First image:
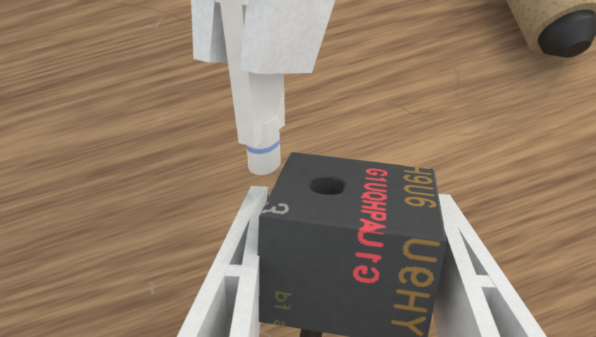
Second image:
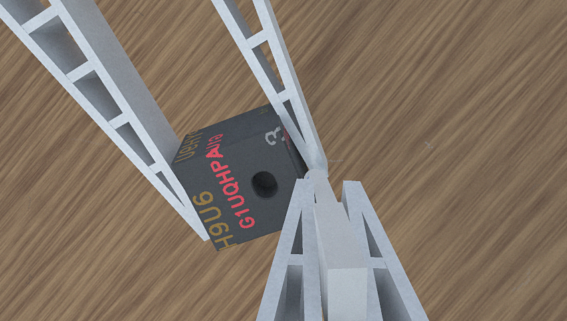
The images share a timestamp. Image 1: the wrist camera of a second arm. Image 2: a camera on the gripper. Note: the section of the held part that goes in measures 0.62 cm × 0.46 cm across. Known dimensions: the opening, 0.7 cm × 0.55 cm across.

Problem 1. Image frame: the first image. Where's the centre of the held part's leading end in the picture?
(264, 166)
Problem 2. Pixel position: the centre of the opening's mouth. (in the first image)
(327, 184)
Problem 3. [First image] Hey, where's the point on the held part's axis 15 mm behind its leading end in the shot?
(258, 83)
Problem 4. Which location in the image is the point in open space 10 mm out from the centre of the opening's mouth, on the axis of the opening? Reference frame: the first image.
(332, 126)
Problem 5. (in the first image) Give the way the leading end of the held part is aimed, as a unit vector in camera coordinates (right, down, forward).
[0.03, 0.87, 0.49]
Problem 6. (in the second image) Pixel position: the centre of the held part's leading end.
(314, 181)
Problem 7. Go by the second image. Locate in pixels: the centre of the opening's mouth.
(265, 185)
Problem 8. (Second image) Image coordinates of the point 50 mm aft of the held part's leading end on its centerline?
(344, 296)
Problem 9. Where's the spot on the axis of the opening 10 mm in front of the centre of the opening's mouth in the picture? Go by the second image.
(263, 206)
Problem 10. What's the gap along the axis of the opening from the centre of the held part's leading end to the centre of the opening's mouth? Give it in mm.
0.6 mm
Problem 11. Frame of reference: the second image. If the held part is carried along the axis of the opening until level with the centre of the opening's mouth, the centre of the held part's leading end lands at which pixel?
(314, 180)
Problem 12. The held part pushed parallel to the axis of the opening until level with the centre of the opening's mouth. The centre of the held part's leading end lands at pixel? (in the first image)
(264, 169)
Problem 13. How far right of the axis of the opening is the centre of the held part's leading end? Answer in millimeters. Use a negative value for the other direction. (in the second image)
11.4
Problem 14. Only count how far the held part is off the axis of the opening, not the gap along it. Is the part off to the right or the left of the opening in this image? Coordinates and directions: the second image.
The right
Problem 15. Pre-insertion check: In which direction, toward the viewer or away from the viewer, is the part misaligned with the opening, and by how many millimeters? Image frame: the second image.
Toward the viewer, 1.1 mm
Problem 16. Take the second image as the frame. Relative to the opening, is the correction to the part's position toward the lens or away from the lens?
Away from the lens
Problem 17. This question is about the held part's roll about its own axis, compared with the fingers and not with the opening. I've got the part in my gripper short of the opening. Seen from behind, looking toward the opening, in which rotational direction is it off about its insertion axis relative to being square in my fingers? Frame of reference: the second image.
Counter-clockwise
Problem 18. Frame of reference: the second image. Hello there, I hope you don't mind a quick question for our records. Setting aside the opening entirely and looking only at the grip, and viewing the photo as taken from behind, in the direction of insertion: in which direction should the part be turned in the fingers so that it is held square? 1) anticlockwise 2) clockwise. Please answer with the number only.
2
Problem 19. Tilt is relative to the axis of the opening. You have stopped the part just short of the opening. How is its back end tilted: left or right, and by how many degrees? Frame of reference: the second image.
Right, 2°
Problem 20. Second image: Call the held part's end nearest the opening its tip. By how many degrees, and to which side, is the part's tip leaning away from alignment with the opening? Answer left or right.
2 degrees, left
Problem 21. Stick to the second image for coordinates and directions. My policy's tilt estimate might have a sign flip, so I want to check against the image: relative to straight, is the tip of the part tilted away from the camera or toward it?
The tip is tilted away from the camera.
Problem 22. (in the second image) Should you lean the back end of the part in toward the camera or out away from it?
away
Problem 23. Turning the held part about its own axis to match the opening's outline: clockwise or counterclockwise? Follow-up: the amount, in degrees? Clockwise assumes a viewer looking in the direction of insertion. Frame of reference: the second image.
Counterclockwise, 20°
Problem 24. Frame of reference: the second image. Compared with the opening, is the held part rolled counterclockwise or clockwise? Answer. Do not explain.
Clockwise
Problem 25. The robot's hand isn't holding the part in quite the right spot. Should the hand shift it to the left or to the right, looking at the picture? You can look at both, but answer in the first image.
It should shift it to the right.
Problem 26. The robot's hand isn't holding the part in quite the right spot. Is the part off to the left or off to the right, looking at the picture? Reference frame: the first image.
It's off to the left.
